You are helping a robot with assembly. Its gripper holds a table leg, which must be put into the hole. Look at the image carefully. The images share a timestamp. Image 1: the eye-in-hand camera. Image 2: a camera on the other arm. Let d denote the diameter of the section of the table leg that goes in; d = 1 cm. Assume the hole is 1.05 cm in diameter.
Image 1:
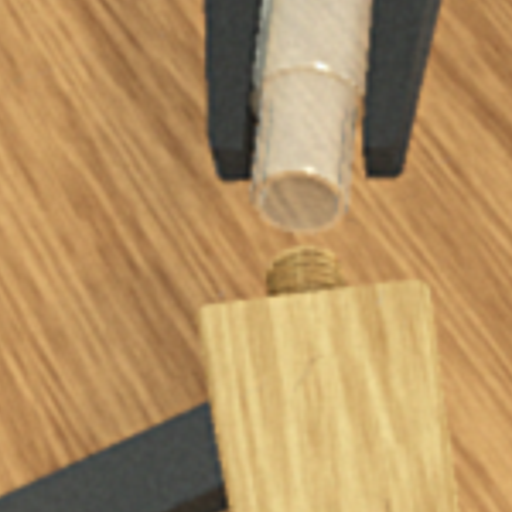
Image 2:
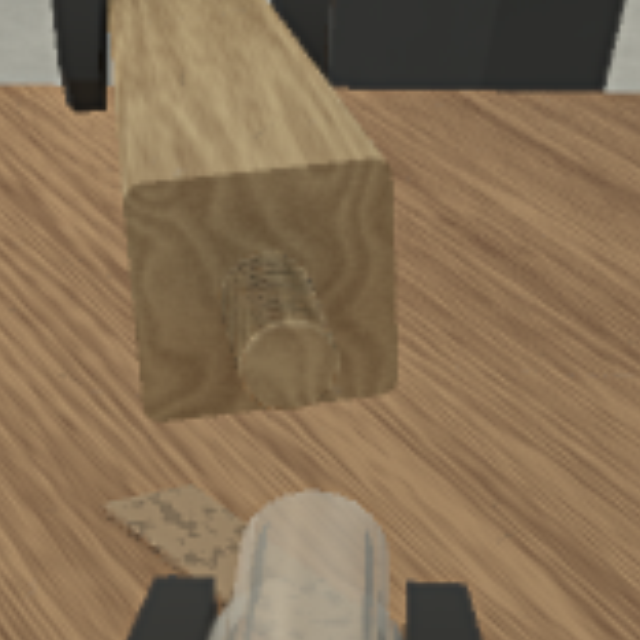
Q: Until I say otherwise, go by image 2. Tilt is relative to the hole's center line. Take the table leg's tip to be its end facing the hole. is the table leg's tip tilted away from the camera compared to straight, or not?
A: yes
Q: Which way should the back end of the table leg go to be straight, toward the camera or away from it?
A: Away from the camera, by 3°.
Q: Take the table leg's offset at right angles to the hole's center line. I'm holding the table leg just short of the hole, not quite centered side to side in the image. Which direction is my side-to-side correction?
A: Rightward.
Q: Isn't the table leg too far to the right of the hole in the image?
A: No
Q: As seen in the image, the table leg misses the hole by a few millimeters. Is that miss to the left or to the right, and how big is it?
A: To the left, 3.8 mm
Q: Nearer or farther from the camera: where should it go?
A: farther
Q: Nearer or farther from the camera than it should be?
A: nearer
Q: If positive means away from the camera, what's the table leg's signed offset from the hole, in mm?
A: -8.9 mm
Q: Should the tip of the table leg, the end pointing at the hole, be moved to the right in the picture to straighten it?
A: No
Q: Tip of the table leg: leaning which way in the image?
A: Right
